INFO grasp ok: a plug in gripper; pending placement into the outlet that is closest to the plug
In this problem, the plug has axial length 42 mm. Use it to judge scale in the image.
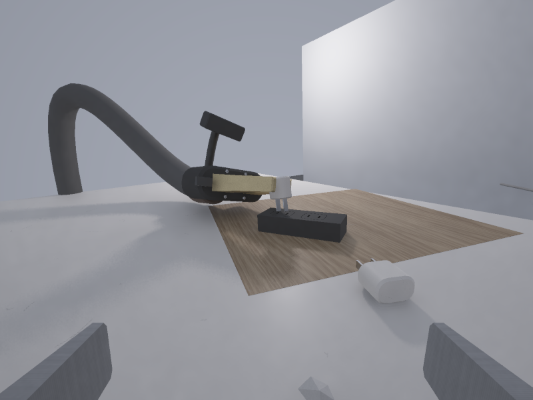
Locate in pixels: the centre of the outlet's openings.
(282, 213)

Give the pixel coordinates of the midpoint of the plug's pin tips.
(282, 211)

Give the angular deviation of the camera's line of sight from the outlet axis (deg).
74°

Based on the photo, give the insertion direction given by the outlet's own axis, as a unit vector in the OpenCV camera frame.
[0.04, 0.97, 0.23]

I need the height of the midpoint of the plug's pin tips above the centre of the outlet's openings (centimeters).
0.28 cm

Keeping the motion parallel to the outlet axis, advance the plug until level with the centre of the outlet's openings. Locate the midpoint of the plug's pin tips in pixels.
(282, 213)

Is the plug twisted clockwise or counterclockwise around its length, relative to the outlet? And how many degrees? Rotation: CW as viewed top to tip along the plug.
Hard to tell from this view: probably between 29° clockwise and 12° counterclockwise. A closer look or another angle would help.

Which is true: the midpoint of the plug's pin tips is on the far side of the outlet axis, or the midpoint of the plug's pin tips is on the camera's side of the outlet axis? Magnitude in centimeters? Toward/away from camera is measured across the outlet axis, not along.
Unclear from this view: somewhere between 0.90 cm to the camera's side and 1.00 cm to the far side. A closer look or another angle would help.

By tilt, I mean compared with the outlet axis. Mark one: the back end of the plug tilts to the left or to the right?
left

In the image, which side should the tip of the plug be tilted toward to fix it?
Left

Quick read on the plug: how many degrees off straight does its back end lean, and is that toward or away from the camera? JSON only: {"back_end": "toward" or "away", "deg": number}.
{"back_end": "away", "deg": 8}
